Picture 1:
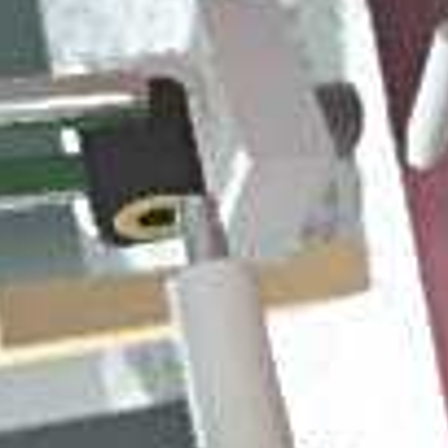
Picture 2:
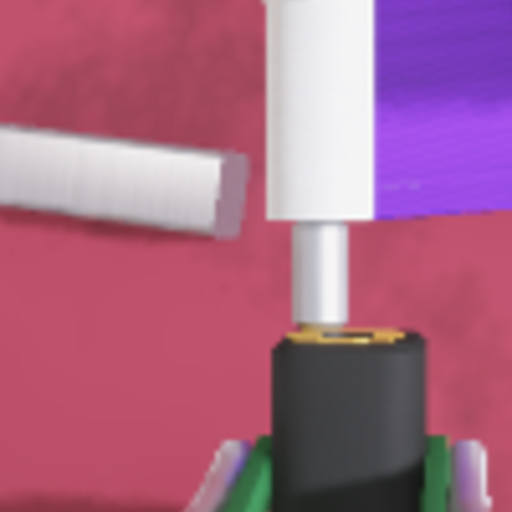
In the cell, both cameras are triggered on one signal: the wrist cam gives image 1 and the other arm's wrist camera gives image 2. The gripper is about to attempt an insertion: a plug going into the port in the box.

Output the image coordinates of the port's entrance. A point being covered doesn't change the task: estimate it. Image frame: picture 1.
[159, 217]
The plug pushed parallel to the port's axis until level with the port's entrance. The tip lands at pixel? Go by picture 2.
[320, 330]
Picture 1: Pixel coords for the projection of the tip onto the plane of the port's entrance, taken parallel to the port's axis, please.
[195, 198]
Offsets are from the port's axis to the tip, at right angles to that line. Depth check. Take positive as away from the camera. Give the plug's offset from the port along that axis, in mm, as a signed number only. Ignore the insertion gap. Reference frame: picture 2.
+5
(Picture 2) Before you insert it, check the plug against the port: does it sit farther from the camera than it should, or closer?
Farther
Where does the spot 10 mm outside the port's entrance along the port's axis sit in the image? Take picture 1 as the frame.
[173, 288]
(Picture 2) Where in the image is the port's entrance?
[346, 335]
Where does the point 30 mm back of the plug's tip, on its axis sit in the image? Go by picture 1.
[243, 426]
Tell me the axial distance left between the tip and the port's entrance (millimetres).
0 mm
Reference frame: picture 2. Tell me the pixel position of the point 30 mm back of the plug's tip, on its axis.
[319, 26]
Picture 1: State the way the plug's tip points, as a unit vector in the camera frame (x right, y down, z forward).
[-0.22, -0.89, 0.40]
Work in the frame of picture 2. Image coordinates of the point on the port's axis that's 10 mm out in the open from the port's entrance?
[346, 231]
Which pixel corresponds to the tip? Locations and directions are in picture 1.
[195, 199]
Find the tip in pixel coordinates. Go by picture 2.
[320, 328]
